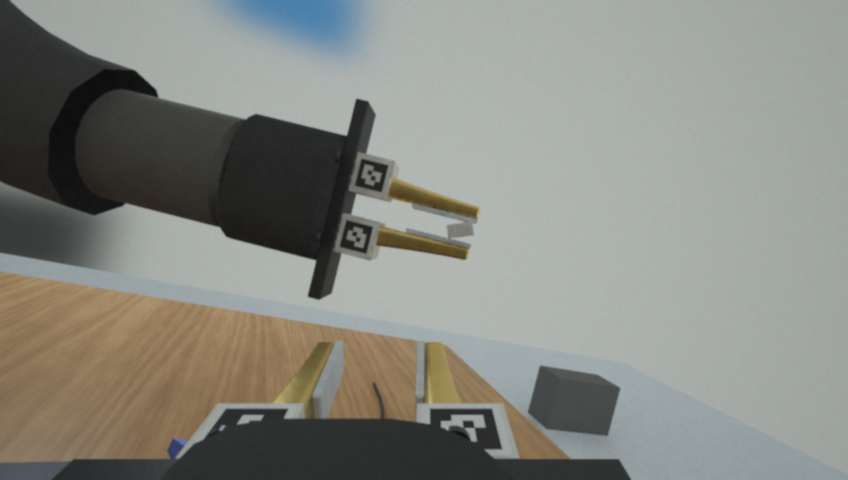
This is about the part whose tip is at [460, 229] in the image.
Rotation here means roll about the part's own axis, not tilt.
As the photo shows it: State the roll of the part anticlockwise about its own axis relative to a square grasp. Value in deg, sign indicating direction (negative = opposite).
+22.0
